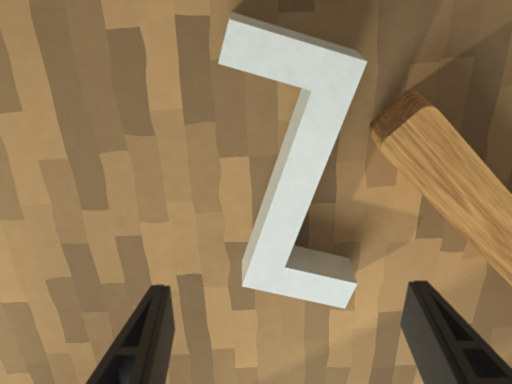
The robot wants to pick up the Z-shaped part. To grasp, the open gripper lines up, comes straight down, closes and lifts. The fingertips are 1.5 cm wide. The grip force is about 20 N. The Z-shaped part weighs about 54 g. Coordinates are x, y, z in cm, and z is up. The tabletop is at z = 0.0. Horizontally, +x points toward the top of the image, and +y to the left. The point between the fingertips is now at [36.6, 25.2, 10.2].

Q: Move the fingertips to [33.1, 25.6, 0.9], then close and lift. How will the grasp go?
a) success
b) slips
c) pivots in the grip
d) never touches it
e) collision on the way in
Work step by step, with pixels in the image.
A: Open fingertips: [198, 226] and [324, 224]
Their height above the table: 0.9 cm
Way in: clear.
The fingers overlap it by 1.2 cm from their tips.
Width at the pads: 2.1 cm
Once gripped, the pads press on it head-on.
Weight: about 54 g
Center of mass: [294, 177], 2.7 cm horizontally from the middle of where it's gripped
The pads can hold that.
Answer: a
